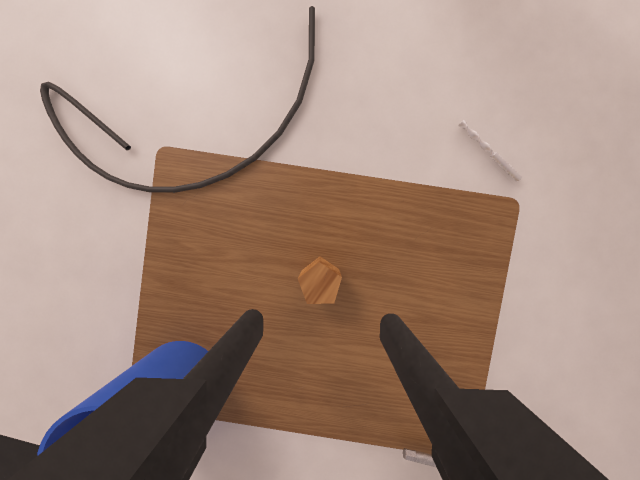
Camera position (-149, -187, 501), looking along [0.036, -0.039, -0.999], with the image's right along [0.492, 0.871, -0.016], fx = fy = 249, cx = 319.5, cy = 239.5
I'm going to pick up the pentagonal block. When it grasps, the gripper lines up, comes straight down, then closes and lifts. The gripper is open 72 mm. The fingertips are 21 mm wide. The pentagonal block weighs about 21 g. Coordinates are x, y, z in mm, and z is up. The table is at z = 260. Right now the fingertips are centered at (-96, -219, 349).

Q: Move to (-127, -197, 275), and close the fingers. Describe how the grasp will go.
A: A finger catches its edge, and pushes it aside.
